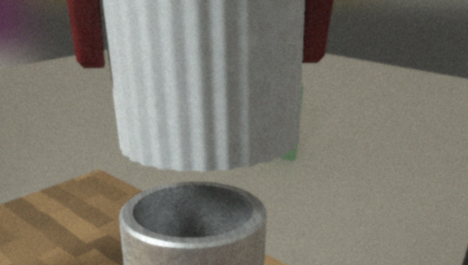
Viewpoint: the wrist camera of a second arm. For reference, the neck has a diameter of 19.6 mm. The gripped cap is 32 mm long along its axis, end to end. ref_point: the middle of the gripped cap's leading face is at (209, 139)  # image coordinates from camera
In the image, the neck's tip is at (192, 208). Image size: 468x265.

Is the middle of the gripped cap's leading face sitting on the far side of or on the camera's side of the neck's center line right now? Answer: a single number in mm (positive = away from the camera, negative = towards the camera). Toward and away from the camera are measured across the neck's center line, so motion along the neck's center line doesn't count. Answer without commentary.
7.8
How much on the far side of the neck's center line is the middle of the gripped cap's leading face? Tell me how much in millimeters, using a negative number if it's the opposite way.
7.8
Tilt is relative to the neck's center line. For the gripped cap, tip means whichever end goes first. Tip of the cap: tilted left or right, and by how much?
Right by 2°
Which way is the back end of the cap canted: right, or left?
It's canted left.
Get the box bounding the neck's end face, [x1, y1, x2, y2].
[119, 180, 266, 245]
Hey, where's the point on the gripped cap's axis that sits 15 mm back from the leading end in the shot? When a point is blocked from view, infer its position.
(204, 25)
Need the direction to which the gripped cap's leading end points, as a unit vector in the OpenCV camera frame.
[0.05, 0.89, 0.45]
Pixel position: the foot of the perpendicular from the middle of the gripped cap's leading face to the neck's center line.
(191, 158)
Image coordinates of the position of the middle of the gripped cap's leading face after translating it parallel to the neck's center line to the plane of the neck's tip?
(209, 185)
